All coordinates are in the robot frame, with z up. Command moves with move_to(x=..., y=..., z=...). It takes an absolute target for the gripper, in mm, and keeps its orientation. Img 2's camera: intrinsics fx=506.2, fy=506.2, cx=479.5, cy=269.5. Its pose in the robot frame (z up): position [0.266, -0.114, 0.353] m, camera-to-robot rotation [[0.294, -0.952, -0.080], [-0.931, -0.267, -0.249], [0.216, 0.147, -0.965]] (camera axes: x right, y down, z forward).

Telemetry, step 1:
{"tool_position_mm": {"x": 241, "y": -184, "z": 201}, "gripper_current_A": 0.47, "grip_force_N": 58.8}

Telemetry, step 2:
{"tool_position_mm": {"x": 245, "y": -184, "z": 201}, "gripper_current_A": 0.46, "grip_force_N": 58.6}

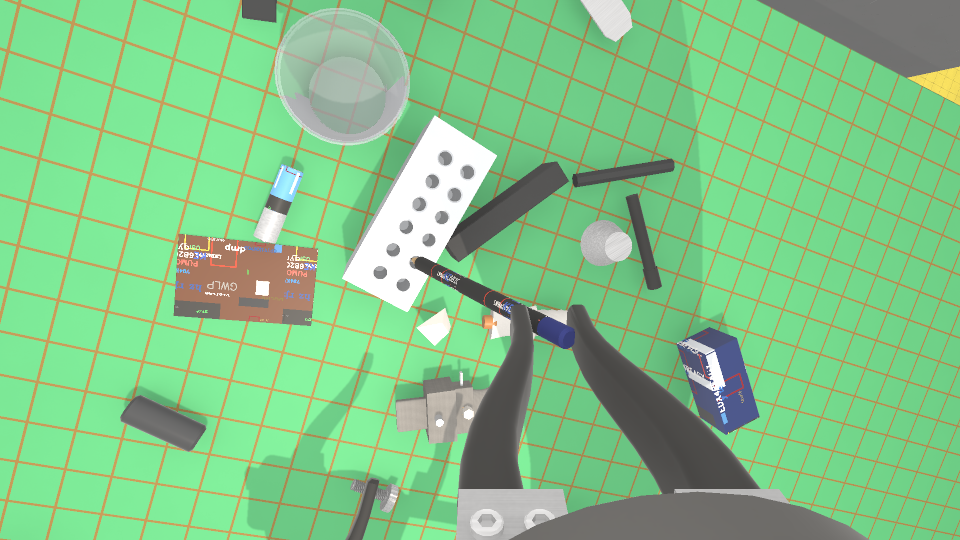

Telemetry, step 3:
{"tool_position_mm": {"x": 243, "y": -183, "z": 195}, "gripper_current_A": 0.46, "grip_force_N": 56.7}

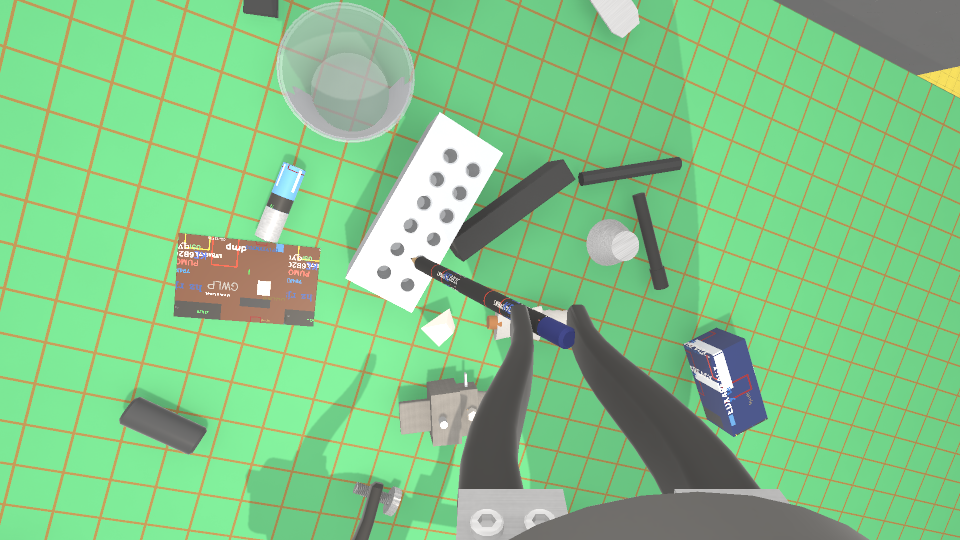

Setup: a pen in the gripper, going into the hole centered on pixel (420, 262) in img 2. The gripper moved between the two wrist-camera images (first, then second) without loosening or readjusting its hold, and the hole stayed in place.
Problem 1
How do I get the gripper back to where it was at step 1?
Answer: move_to(x=241, y=-184, z=201)
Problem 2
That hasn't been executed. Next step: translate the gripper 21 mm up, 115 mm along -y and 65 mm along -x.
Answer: move_to(x=178, y=-298, z=216)
